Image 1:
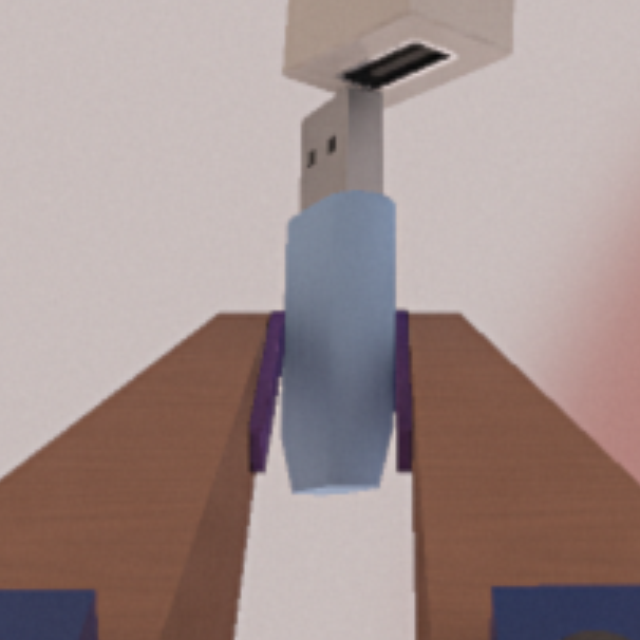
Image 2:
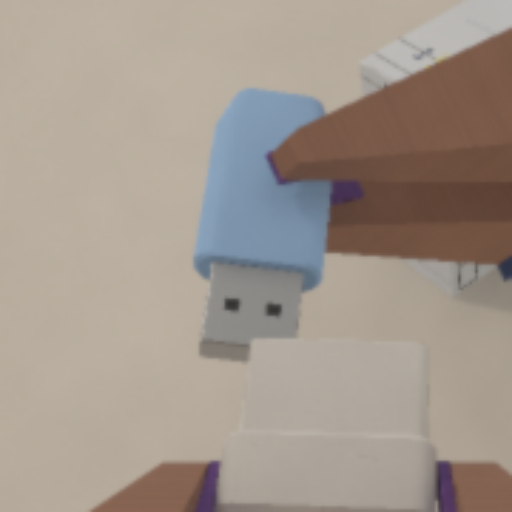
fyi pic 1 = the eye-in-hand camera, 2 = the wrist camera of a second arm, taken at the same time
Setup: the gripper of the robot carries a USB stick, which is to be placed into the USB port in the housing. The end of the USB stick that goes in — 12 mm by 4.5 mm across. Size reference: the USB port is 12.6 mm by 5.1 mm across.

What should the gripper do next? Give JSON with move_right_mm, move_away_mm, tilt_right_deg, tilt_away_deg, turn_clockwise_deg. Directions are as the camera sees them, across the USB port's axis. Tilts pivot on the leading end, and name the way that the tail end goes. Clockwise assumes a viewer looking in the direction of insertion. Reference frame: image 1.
{"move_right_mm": 5.4, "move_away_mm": -10.9, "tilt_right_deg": -2, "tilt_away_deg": -2, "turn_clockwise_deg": 11}
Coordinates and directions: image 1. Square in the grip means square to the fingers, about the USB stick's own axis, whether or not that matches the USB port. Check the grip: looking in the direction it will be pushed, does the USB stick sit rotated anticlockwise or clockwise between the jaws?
It sits rotated clockwise between the jaws.
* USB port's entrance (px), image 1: (394, 66)
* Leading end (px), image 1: (341, 105)
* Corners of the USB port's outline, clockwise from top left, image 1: (338, 76), (414, 40), (453, 55), (376, 89)
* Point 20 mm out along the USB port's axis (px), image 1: (386, 253)
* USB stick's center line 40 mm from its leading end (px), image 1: (334, 479)
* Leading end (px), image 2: (246, 355)
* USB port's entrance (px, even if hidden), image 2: (342, 368)
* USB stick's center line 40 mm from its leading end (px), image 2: (278, 110)
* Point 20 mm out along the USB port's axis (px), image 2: (353, 242)
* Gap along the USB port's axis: 0 mm
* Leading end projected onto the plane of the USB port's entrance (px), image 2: (246, 357)
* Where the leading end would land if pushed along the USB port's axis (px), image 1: (341, 103)
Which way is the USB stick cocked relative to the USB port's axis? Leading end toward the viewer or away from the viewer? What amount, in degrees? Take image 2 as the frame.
Away, 3°
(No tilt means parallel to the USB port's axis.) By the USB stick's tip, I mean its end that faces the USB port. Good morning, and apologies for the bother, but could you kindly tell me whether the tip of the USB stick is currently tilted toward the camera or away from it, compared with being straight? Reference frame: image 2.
Away
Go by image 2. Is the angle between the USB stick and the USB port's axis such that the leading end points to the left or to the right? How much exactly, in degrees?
Right, 1°
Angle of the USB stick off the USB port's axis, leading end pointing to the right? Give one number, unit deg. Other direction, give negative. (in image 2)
1
